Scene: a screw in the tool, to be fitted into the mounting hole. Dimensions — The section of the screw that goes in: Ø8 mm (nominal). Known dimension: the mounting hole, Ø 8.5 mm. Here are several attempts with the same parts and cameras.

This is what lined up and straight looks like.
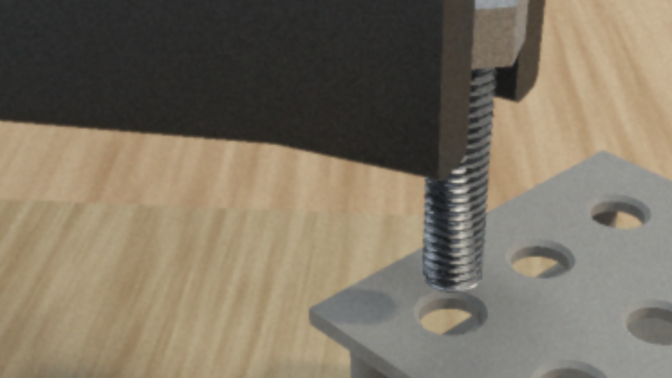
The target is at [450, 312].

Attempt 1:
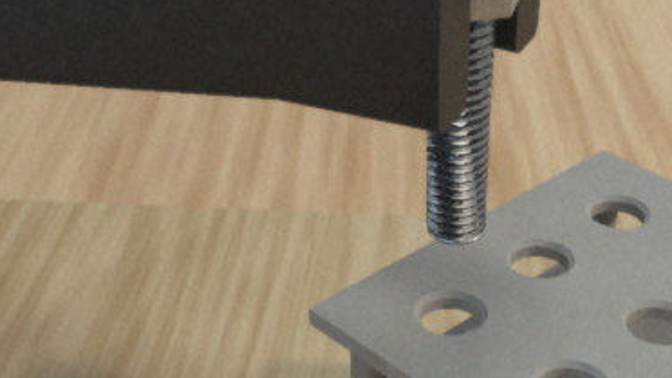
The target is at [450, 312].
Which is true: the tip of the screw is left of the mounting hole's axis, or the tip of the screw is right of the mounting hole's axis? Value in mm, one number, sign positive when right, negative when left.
0.2
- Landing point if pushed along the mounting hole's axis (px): [452, 287]
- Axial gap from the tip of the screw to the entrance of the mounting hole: 9.3 mm

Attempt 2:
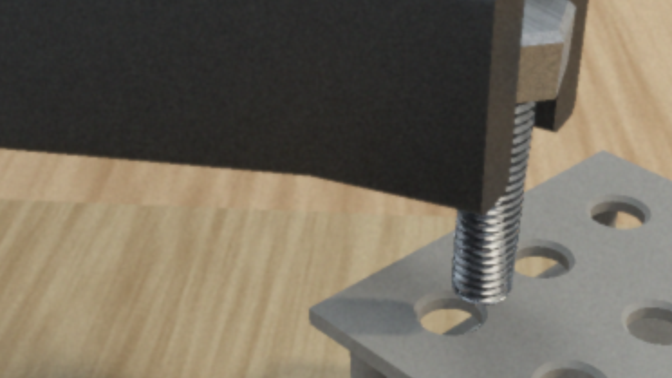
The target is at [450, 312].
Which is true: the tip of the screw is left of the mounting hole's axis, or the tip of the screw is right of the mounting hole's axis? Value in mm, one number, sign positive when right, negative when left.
3.8
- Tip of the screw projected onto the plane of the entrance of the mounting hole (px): [478, 322]
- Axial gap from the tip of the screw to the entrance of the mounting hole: 5.8 mm

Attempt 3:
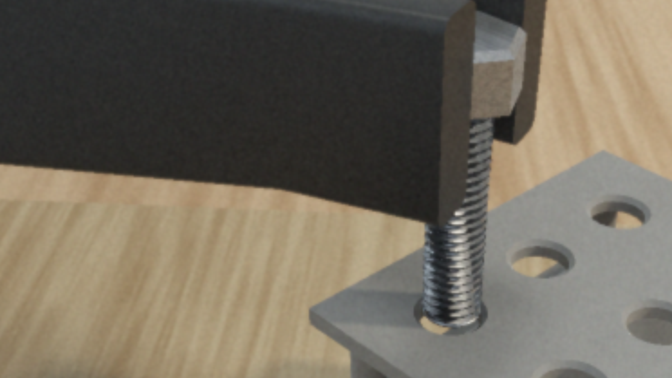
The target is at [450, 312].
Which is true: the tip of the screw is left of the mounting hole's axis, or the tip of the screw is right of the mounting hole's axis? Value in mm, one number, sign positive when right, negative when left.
0.1
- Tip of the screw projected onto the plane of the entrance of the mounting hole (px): [451, 312]
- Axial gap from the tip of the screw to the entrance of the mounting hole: 0.2 mm

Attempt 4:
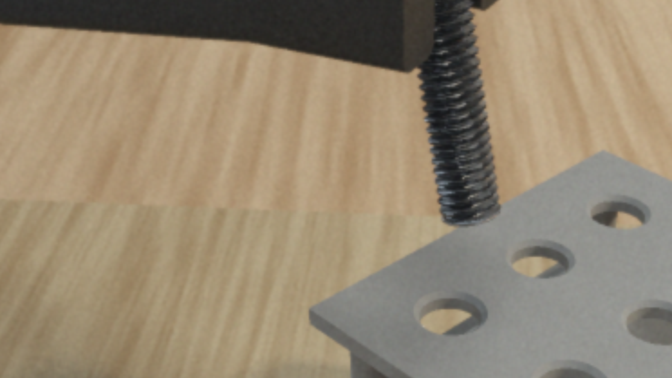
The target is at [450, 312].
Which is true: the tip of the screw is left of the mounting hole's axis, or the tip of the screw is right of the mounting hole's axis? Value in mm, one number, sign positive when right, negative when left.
2.0
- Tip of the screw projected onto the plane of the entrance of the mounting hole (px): [466, 298]
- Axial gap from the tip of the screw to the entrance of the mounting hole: 12.9 mm

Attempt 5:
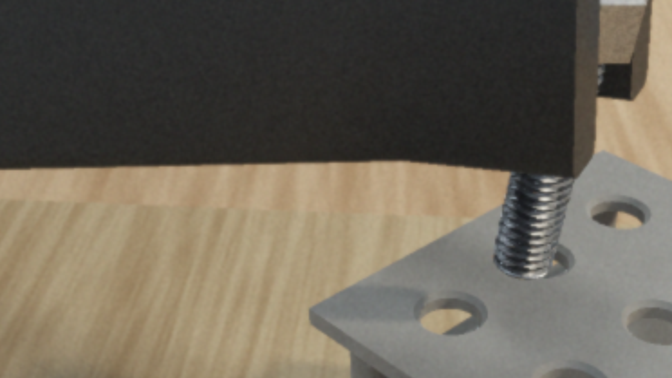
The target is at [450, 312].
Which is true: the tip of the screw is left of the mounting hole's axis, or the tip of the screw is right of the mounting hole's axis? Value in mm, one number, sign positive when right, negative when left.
8.8
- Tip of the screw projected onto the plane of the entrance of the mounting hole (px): [516, 311]
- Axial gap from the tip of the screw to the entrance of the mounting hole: 7.9 mm
